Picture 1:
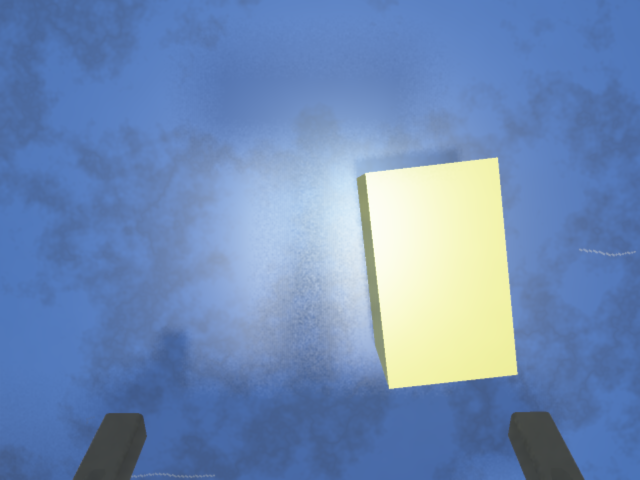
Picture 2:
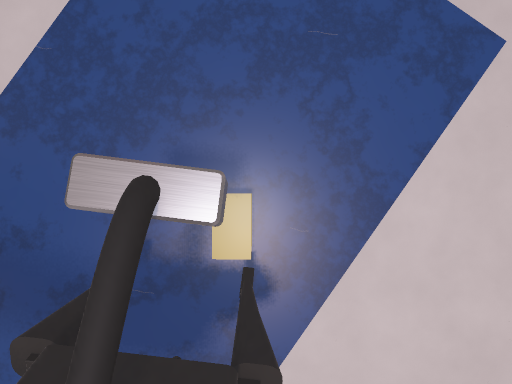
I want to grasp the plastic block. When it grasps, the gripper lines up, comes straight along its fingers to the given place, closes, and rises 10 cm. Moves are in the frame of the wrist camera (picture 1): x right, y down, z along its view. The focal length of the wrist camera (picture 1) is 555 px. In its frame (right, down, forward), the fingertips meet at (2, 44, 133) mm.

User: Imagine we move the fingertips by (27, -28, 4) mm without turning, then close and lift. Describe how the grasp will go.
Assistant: The fingers miss it, and close on air.

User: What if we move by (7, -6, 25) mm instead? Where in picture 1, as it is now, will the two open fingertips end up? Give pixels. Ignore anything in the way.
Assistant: (196, 375) and (502, 374)
